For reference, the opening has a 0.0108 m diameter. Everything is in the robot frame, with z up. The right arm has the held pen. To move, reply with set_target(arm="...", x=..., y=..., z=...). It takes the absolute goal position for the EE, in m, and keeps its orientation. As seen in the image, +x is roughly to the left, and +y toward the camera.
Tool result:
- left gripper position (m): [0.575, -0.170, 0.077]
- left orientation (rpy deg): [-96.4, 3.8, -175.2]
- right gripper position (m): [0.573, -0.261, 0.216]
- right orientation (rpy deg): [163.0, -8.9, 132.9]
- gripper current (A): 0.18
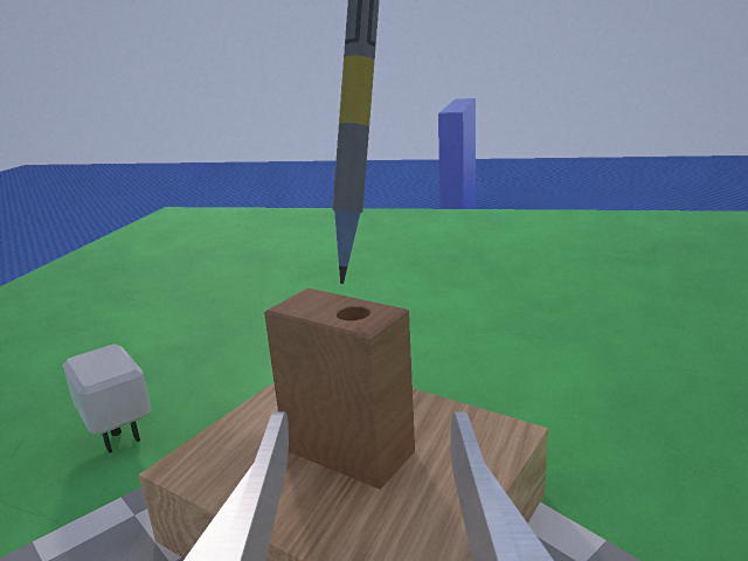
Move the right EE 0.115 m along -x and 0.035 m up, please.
set_target(arm="right", x=0.458, y=-0.261, z=0.251)

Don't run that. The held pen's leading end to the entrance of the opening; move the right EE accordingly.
set_target(arm="right", x=0.570, y=-0.258, z=0.207)

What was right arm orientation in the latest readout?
[163.0, -8.9, 132.9]
